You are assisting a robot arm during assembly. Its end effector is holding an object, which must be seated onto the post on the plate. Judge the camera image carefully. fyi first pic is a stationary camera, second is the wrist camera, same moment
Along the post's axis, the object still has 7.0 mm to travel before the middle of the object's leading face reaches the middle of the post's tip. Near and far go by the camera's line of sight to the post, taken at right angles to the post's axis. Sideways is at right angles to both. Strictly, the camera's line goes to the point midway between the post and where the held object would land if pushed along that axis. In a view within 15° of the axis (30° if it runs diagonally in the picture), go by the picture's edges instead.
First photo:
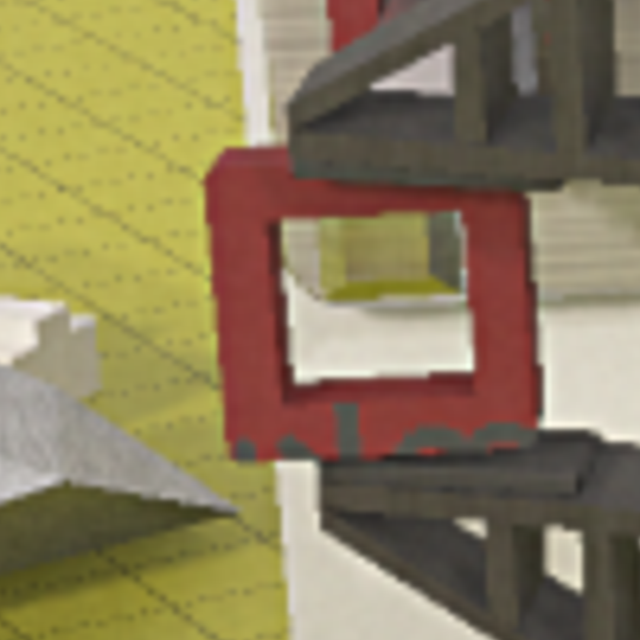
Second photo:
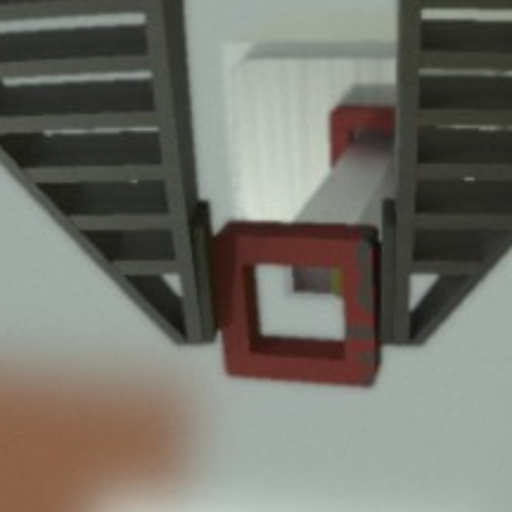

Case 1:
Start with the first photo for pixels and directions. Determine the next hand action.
It's lined up and straight, so guide it straight on.
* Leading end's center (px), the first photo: (382, 284)
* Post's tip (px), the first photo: (384, 239)
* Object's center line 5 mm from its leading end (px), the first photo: (371, 307)
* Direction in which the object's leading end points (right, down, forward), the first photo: [-0.10, -0.21, 0.97]
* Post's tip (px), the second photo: (311, 274)
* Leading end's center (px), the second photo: (305, 293)
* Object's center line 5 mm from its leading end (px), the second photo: (294, 312)
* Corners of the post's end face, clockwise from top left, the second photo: (290, 254), (330, 256), (332, 294), (293, 292)
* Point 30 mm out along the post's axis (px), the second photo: (238, 393)
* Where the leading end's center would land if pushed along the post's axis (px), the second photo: (318, 271)
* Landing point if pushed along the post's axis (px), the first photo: (394, 253)
